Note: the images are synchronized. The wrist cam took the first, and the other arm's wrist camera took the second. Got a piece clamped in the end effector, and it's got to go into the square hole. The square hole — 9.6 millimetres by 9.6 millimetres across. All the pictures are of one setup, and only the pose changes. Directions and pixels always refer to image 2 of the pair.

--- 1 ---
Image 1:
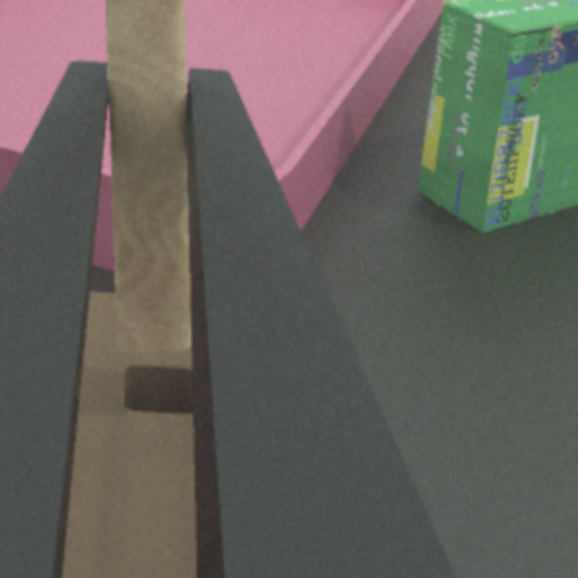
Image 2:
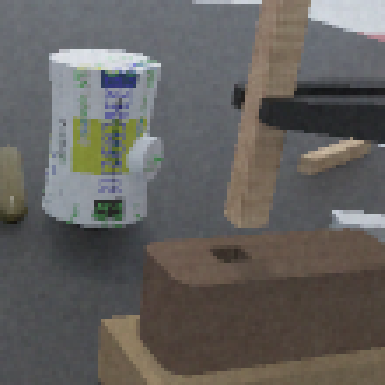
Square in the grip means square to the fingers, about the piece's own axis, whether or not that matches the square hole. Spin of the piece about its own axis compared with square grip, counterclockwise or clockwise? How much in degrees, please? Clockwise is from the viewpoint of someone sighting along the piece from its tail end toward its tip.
0°
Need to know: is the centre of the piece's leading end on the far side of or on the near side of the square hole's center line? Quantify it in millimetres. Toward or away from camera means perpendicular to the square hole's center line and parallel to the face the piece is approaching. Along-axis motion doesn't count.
Near side, 0.2 mm
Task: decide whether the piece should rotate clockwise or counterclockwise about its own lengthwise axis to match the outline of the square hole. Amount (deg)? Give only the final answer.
0°
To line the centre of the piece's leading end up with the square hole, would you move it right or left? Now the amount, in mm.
Left, 2.8 mm
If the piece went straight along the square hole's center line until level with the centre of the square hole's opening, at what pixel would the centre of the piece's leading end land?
(240, 255)

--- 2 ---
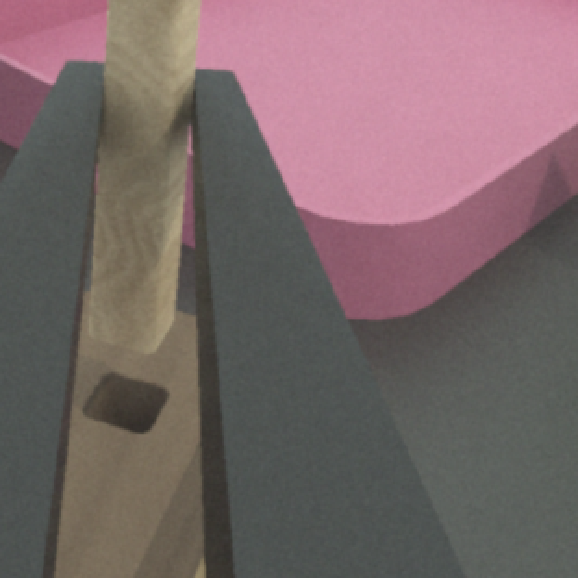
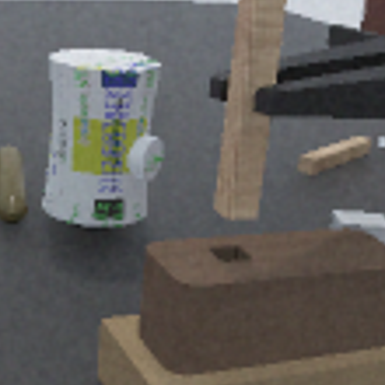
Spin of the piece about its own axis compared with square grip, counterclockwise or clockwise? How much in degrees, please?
Clockwise, 20°
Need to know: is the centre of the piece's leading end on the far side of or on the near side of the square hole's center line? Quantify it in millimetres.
Near side, 0.1 mm
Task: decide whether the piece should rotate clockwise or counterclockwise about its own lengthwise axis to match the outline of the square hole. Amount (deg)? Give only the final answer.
0°
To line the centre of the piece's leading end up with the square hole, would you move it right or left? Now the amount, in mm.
Right, 0.1 mm
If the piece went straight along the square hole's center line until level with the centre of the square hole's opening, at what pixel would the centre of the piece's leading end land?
(229, 253)

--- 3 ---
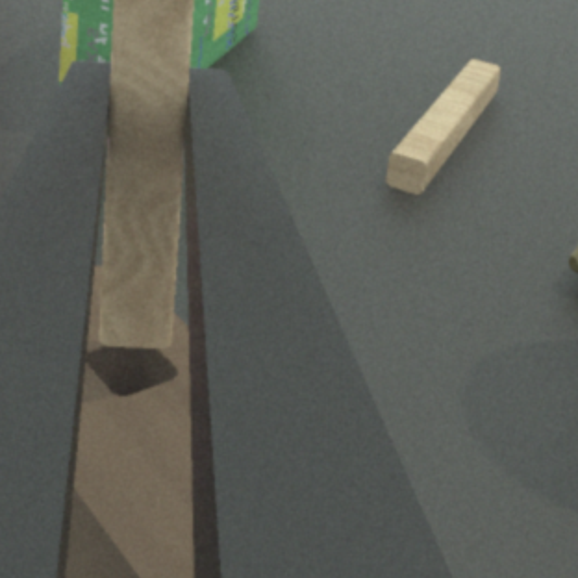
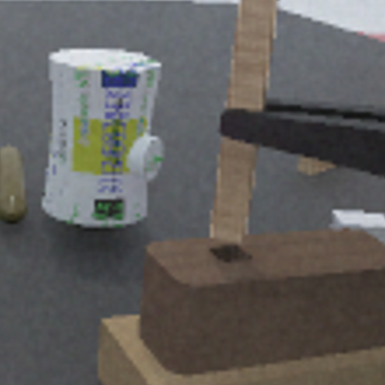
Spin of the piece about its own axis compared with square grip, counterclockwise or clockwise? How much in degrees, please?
0°
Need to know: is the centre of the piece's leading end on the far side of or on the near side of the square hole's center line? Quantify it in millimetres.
Far side, 0.4 mm
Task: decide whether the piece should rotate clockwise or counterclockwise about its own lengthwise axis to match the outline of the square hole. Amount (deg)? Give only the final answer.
Counterclockwise, 33°
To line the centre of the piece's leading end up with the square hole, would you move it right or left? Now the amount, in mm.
Right, 1.3 mm
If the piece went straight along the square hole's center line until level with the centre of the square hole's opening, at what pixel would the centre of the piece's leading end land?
(225, 252)

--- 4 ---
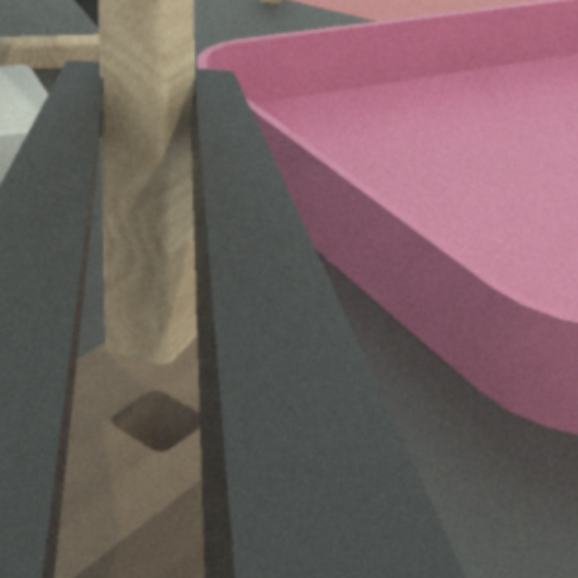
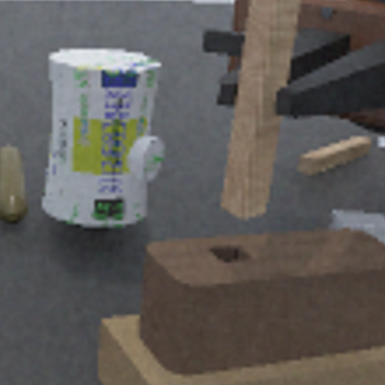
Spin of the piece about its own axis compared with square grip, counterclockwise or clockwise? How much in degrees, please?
Clockwise, 27°
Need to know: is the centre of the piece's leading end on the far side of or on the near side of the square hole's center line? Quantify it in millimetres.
Far side, 1.2 mm
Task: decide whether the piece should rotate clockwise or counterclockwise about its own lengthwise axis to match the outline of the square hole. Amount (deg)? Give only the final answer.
Clockwise, 15°
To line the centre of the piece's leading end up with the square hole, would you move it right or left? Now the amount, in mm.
Left, 1.8 mm
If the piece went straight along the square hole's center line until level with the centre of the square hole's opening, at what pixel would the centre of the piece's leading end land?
(236, 252)

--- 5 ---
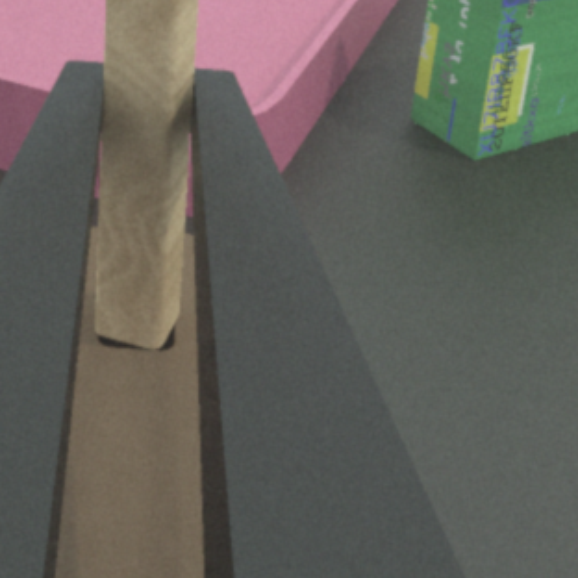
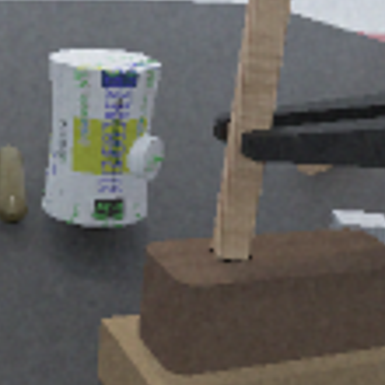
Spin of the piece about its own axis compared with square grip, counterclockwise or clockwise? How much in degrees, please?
Clockwise, 19°
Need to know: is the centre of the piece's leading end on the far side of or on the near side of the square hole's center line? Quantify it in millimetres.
0.0 mm
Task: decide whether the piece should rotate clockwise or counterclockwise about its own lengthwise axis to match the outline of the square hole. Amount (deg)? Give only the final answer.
Counterclockwise, 19°
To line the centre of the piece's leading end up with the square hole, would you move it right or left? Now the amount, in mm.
Right, 0.1 mm
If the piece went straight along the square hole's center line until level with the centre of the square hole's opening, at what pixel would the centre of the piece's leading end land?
(229, 253)

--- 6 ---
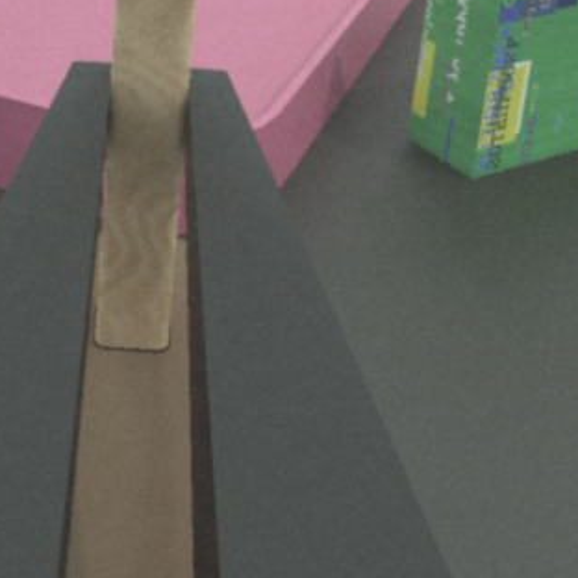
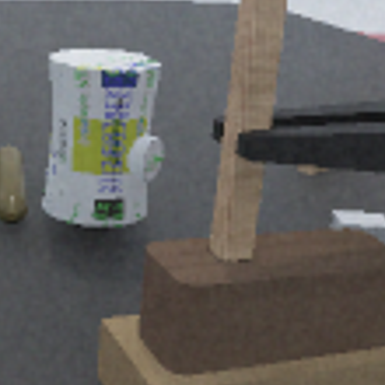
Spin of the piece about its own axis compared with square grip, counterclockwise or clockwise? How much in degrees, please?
0°
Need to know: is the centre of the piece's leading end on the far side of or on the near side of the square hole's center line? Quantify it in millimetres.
0.0 mm
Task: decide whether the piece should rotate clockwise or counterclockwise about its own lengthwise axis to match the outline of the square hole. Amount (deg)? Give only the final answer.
0°
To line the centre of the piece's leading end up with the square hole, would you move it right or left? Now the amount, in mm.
0.0 mm
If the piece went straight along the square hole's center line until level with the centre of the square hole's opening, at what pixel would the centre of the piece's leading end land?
(230, 253)
